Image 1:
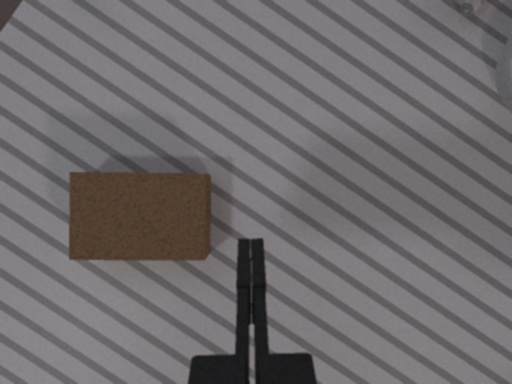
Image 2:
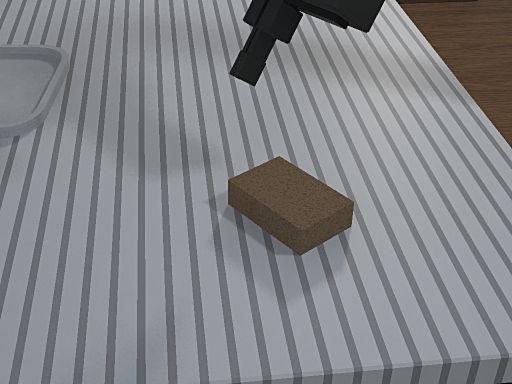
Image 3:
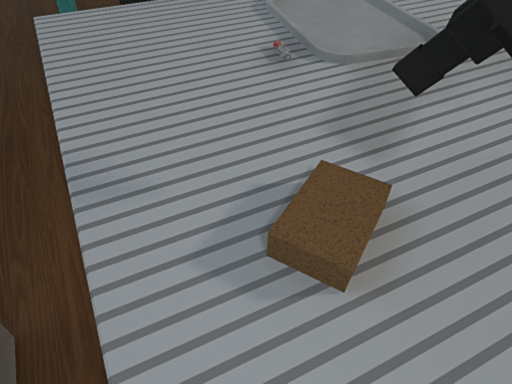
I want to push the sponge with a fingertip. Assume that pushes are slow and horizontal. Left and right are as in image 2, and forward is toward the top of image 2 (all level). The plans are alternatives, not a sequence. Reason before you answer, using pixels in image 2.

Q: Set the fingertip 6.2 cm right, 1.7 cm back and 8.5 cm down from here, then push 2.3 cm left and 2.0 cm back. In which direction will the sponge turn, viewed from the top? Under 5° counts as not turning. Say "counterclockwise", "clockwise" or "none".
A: Center of mass: [289, 202]
Path: [310, 176] to [285, 188]
Looking along the push, its line passes 2.2 cm right of the center of mass.
Pushing on the right turns it counterclockwise.
Answer: counterclockwise

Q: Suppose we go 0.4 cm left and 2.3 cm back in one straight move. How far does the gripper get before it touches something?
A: Path of the gripper's tip: [242, 80] to [237, 92]
Height above the table: 9.3 cm to 9.3 cm
Nothing is in the way.
Answer: All the way
